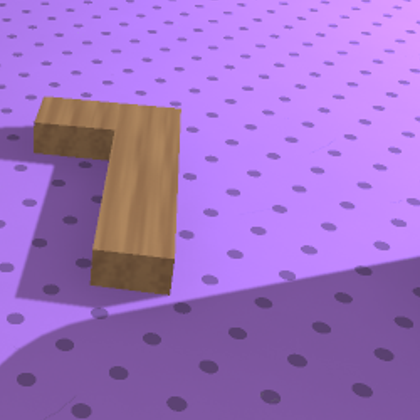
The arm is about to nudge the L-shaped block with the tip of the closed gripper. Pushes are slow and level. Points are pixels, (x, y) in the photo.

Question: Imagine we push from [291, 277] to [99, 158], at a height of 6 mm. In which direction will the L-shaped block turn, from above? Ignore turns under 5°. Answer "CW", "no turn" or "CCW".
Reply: CW
